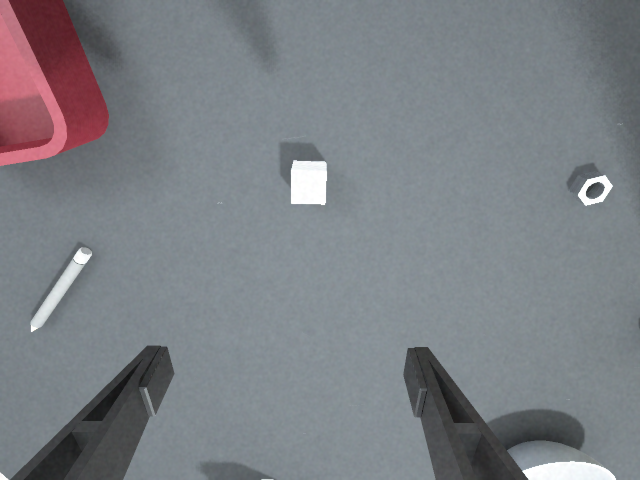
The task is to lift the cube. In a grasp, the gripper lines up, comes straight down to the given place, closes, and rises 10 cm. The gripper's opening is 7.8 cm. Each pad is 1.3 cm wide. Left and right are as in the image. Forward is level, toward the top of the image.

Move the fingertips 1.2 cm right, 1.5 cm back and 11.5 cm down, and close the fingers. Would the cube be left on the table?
Yes
